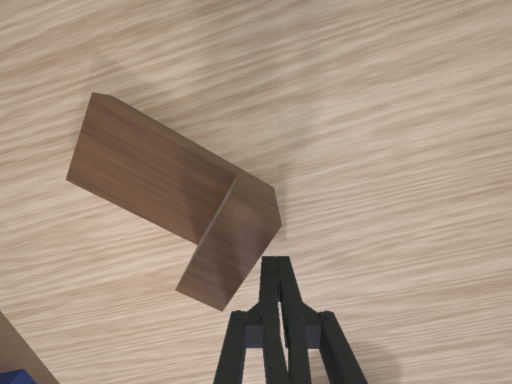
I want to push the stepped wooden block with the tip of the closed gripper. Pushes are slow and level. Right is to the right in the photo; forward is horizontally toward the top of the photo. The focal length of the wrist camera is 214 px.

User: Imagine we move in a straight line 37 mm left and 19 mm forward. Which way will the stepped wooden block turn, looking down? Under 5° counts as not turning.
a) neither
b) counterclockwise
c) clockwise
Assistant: c

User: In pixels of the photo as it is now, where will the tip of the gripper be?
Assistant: [222, 241]

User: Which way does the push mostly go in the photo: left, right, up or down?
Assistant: left

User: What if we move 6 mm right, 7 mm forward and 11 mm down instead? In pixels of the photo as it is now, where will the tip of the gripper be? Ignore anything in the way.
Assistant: [282, 248]
